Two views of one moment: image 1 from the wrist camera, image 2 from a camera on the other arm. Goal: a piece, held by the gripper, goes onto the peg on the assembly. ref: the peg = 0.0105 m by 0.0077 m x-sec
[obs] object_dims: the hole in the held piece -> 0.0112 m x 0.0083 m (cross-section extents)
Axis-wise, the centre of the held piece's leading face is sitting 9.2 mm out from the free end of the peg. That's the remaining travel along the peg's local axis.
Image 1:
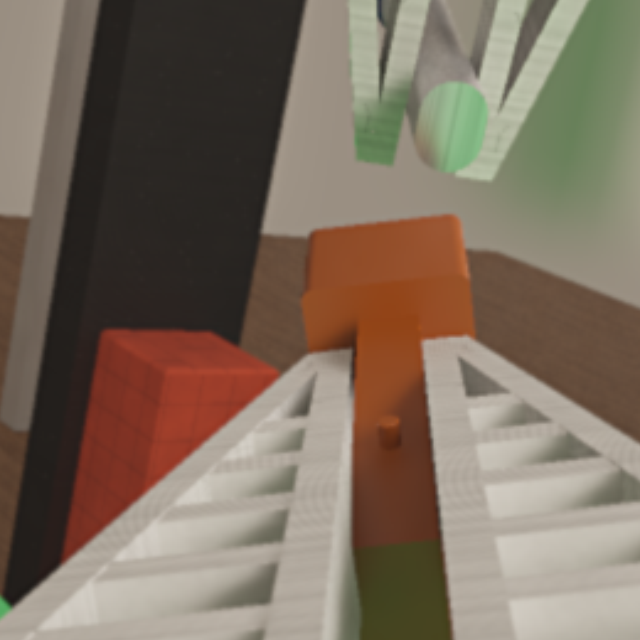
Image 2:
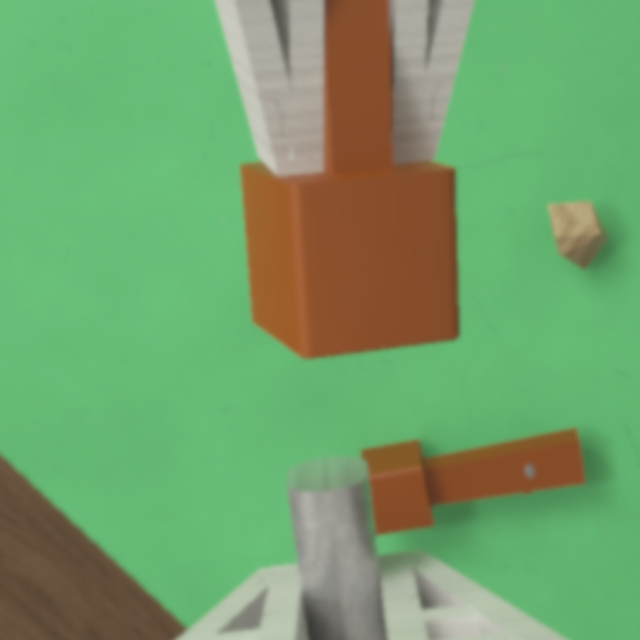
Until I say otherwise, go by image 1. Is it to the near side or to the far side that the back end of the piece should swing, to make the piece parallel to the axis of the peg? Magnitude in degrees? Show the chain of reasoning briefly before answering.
Leading end at (393, 302)
50 mm back along its center line: (401, 556)
If it were straight, that would be at (438, 564)
The difference has a component of 15.5 px to the near side
At about 10.13 px/mm, that's 15.5 / 10.13 = 1.5 mm
Its back end leans asin(1.5 / 50) = 2° that way, so its leading end points to the far side
=> 2° to the far side

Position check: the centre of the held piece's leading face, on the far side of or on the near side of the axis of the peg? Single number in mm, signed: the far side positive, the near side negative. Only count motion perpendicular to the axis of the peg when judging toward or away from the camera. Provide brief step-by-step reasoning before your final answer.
Image 1: leading end at (393, 302), peg at (451, 127)
Image 2: leading end at (352, 331), peg at (326, 473)
Let g be the gap along the axis, d the offset away from image 1's camera, and s the offset to the right in image 1
s ≈ -10.7 mm
In image 1 it looks 16.0 mm out along the axis: 0.34 g + 0.94 d + 0.08 s = 16.0
In image 2 it looks 14.1 mm out along the axis: 0.95 g + 0.28 d - 0.11 s = 14.1
Solving: g = 9.3 mm, d = 14.6 mm
=> 14.6

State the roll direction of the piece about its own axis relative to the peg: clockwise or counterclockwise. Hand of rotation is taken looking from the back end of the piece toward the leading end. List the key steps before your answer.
Across its leading end, its midline runs from (318, 310) to (468, 294)
Matched to the peg, that would run from (318, 290) to (467, 314)
So it's rolled about 17° counterclockwise
=> Counterclockwise
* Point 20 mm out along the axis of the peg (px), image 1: (472, 193)
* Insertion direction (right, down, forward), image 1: [-0.07, -0.46, 0.88]
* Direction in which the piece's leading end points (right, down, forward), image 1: [-0.01, -0.45, 0.89]
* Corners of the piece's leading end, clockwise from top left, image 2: (249, 322), (396, 304), (464, 340), (302, 361)
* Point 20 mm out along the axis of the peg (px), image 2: (299, 260)
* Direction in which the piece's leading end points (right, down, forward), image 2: [0.05, 0.93, 0.37]
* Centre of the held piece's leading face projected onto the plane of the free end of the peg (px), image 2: (362, 417)
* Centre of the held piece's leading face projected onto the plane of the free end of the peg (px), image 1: (387, 268)
